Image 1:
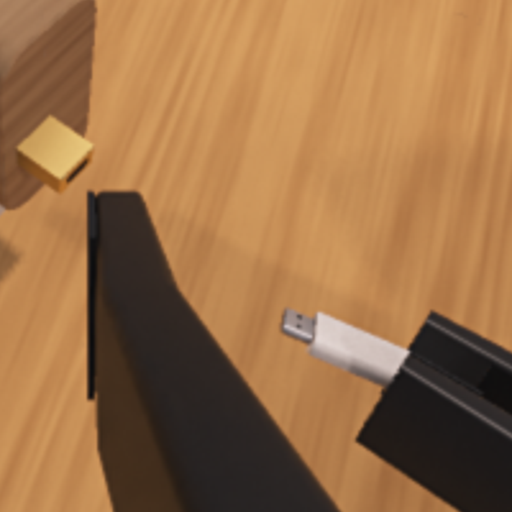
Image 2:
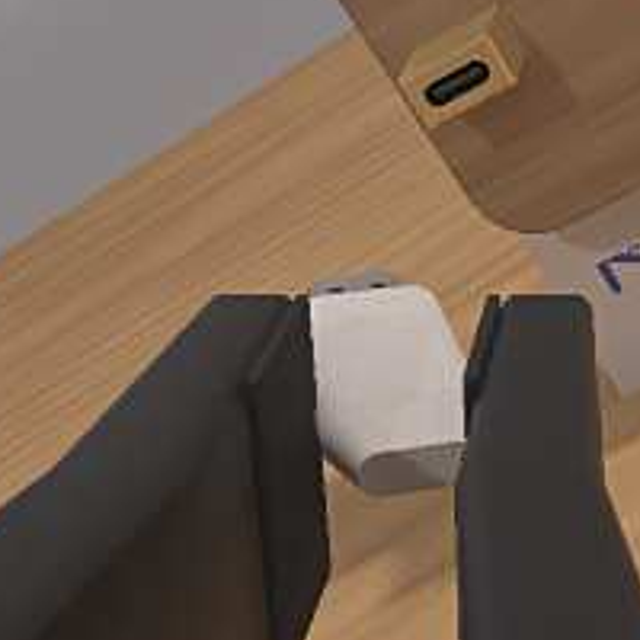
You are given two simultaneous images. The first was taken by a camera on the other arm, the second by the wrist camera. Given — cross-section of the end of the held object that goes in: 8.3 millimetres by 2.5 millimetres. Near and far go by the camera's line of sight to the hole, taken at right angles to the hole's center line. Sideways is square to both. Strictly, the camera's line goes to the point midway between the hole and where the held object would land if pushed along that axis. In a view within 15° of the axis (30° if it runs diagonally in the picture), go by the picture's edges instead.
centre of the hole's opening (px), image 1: (77, 170)
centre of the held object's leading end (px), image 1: (282, 319)
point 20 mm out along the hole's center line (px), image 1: (142, 216)
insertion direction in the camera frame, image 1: [-0.78, -0.56, 0.29]
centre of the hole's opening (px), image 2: (456, 83)
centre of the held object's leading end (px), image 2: (353, 287)
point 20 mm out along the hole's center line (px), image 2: (436, 139)
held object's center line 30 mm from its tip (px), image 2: (407, 433)
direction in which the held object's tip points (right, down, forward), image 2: [-0.30, -0.38, 0.88]
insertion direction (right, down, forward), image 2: [0.00, -0.44, 0.90]
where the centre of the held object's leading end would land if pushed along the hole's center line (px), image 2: (438, 79)
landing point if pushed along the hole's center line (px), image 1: (73, 171)
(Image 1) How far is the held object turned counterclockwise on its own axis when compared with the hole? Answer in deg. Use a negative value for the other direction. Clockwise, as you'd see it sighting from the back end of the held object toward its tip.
-29
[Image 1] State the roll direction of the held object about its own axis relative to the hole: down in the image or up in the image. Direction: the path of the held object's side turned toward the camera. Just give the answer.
up
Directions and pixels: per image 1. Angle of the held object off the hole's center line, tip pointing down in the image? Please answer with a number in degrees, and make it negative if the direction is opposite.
12
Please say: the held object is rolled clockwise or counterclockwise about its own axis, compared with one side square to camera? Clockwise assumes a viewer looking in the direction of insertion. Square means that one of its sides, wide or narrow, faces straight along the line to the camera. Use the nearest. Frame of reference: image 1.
counterclockwise
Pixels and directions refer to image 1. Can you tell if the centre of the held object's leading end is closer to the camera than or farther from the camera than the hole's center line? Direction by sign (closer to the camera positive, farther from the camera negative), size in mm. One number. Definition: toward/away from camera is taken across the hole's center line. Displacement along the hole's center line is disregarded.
2.1
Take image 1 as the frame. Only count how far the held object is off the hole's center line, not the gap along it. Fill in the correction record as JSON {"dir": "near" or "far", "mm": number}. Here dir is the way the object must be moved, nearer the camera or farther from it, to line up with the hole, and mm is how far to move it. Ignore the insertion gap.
{"dir": "far", "mm": 2.1}
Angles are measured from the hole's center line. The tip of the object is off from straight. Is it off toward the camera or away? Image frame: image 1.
toward
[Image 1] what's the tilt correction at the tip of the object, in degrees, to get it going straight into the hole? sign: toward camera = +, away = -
-13°
